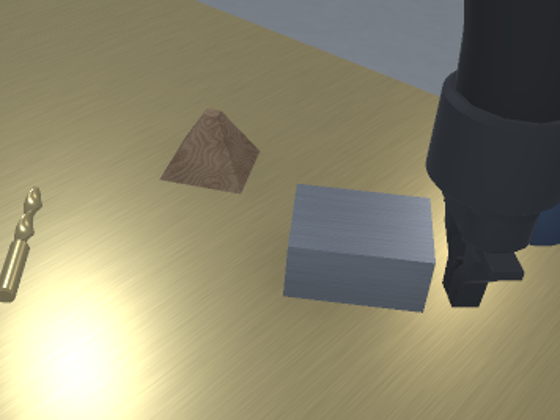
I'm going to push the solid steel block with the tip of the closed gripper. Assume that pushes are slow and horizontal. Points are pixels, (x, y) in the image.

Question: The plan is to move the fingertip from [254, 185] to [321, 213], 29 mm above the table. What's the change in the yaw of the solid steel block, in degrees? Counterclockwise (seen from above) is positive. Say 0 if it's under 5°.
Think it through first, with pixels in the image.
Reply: In the image, it goes mostly right.
The center of mass is at [358, 246]. Projected to the push's height, it's at [360, 230].
The push's line passes through the center of mass.
Pushing right, through the center of mass, slides it with almost no turn.
Answer: 0
